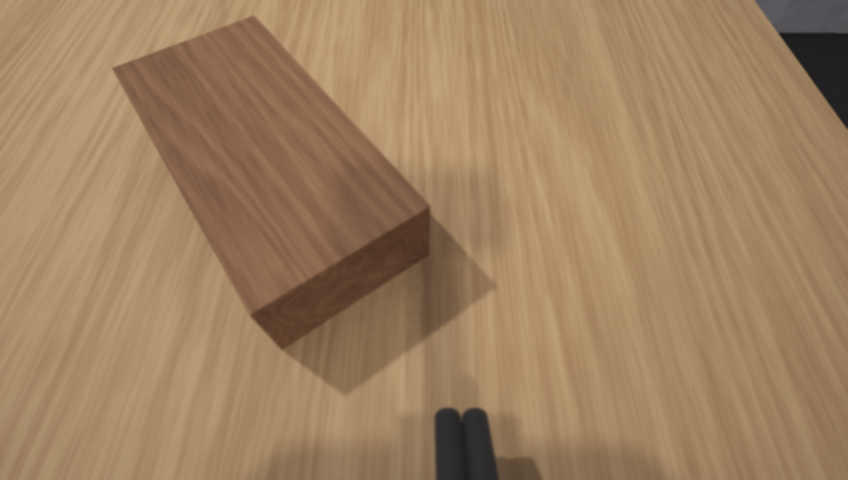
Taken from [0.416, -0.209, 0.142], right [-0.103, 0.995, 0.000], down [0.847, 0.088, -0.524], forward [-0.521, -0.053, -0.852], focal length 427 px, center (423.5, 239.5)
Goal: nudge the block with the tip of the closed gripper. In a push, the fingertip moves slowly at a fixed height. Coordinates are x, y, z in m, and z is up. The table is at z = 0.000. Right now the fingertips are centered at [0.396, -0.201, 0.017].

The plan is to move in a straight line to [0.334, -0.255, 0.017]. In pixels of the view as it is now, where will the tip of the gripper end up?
[318, 218]

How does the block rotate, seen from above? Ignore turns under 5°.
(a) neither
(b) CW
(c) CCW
a

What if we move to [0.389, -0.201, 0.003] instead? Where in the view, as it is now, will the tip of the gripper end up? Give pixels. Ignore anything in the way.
[459, 403]

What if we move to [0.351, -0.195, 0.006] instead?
[483, 289]
